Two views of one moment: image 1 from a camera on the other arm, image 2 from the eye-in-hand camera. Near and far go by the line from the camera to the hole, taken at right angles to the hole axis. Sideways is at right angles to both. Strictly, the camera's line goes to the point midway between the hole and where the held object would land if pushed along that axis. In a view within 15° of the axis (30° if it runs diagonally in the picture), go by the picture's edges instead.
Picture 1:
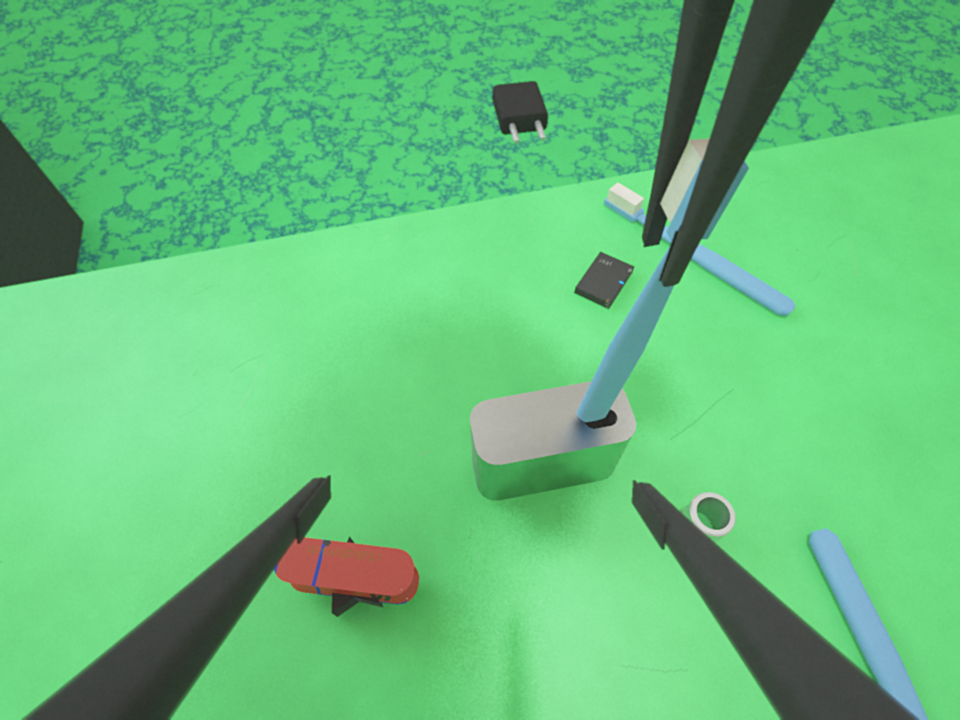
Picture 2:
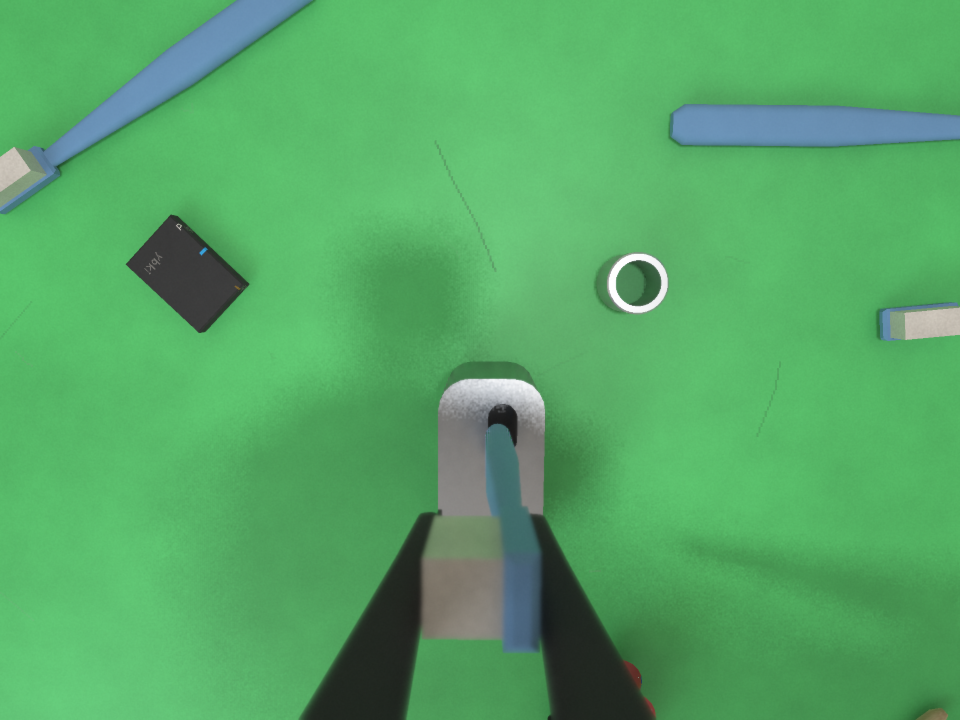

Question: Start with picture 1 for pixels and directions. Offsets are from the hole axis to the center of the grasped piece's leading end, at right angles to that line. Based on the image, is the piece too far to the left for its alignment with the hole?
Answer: Yes
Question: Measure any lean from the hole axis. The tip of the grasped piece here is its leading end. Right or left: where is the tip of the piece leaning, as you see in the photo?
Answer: left
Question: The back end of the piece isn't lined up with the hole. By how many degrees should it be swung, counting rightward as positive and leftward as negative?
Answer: -4°
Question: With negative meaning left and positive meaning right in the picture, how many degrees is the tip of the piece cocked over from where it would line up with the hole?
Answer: -4°
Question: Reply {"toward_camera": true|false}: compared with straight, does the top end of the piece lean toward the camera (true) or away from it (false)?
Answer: {"toward_camera": false}
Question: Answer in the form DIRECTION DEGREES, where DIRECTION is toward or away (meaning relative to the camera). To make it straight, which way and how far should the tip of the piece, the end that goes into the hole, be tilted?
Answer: away 3
